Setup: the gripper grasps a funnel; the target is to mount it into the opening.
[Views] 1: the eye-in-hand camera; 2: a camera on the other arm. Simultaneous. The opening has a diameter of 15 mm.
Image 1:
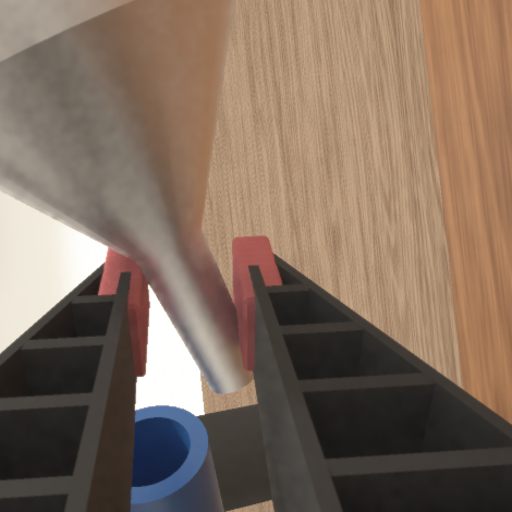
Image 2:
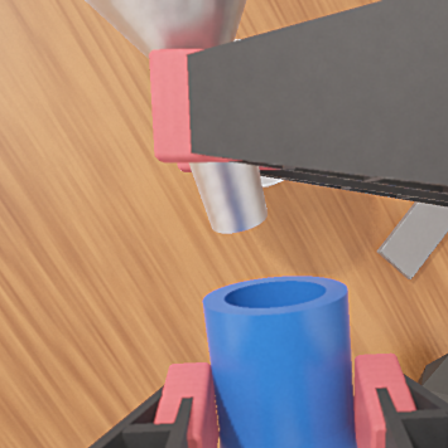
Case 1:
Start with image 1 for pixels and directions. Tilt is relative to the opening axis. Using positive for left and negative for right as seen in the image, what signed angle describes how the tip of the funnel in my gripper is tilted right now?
-14°

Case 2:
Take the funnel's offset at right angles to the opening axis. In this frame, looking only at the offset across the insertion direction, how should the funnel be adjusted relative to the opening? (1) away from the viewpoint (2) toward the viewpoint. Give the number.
2

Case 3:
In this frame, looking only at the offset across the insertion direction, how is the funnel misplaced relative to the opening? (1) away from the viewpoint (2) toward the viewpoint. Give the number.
1

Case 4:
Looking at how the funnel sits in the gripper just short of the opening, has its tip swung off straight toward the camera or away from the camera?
Its tip has swung 10° toward the camera.

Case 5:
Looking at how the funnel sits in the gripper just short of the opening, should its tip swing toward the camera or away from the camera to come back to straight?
Its tip should swing 10° away from the camera.

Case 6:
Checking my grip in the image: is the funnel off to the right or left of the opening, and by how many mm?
Right, 17.5 mm

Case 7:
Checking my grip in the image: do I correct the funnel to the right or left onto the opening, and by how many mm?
Left, 17.5 mm

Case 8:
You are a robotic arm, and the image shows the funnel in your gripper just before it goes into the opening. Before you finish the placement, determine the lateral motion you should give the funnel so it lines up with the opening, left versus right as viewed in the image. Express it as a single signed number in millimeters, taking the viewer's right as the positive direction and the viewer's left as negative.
-17.5 mm
